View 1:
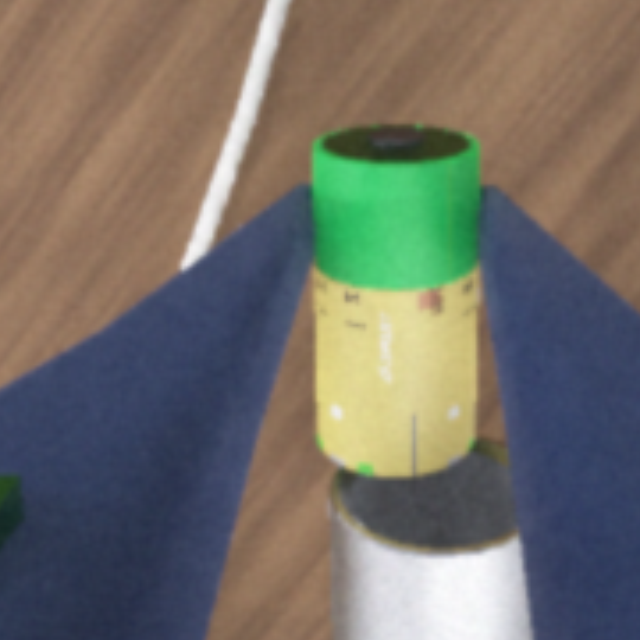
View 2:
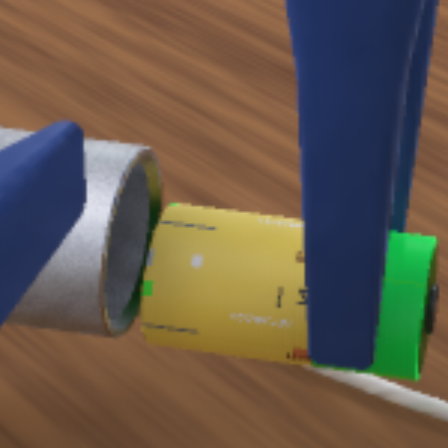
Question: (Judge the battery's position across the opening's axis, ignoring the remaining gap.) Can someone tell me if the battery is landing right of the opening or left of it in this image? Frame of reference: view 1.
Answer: It's landing left of it.
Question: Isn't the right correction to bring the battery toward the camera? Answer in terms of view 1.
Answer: Yes
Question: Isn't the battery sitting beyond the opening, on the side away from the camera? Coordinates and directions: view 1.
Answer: Yes
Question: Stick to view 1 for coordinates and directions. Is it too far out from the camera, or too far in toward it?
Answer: Too far out from the camera, 10 mm.
